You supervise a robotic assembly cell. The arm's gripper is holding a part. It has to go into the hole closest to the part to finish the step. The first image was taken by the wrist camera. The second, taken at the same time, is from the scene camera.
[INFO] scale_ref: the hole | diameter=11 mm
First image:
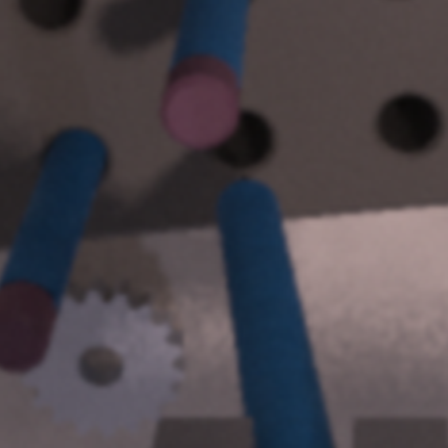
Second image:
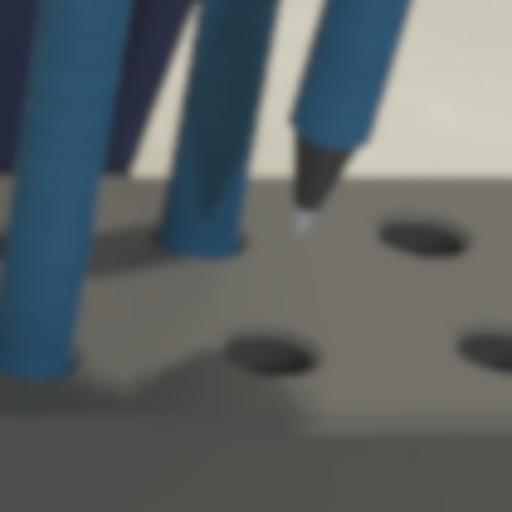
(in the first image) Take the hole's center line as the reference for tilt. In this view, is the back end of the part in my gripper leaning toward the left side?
No
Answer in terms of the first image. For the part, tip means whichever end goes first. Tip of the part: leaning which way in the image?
Left
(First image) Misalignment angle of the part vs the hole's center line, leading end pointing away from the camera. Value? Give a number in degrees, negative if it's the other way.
0.8
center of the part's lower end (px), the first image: (241, 177)
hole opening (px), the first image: (241, 141)
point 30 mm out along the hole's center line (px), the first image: (235, 208)
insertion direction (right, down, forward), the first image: [-0.05, -0.56, 0.83]
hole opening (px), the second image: (269, 350)
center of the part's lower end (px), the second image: (298, 232)
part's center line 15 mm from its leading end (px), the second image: (333, 116)
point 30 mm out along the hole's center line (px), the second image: (314, 119)
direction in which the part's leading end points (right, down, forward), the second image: [-0.19, 0.82, 0.54]
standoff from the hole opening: 15.8 mm
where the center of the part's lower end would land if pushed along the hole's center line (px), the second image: (275, 352)
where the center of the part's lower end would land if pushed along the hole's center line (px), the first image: (244, 143)
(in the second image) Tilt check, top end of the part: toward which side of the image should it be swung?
Left
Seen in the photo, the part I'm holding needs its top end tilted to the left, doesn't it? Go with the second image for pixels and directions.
Yes
